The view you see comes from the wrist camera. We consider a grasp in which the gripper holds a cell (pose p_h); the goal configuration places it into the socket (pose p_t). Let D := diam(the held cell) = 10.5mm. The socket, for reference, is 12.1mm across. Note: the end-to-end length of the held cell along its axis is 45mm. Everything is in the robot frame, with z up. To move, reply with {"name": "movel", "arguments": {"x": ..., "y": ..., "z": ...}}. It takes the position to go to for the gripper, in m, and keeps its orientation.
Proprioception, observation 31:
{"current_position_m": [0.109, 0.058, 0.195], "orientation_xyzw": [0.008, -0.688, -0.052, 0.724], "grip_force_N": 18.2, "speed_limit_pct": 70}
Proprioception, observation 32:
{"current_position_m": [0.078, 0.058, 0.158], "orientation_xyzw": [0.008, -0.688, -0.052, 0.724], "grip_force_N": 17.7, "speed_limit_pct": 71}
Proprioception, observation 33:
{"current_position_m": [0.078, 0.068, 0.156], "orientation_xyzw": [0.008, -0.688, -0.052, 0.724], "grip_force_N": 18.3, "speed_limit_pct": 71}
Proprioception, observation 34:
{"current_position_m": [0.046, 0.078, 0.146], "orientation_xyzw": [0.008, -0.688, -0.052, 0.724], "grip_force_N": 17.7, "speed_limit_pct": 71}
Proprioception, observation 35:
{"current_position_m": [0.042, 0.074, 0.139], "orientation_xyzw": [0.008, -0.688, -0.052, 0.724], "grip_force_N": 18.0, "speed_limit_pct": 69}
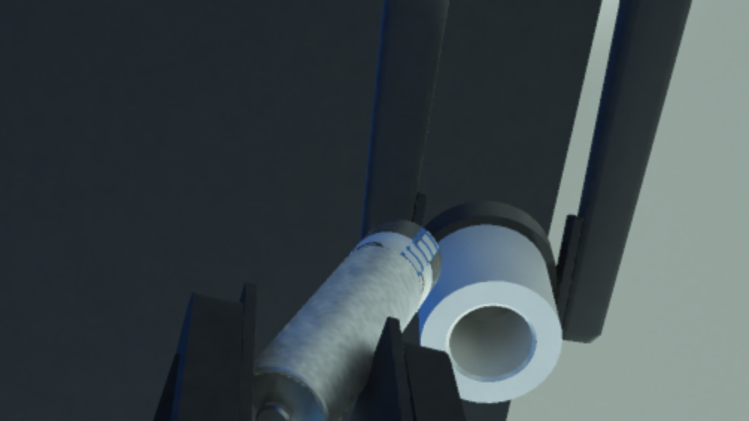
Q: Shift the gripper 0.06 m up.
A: {"name": "movel", "arguments": {"x": 0.042, "y": 0.074, "z": 0.199}}
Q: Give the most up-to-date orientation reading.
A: [0.008, -0.688, -0.052, 0.724]
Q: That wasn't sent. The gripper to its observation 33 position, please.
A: {"name": "movel", "arguments": {"x": 0.078, "y": 0.068, "z": 0.156}}
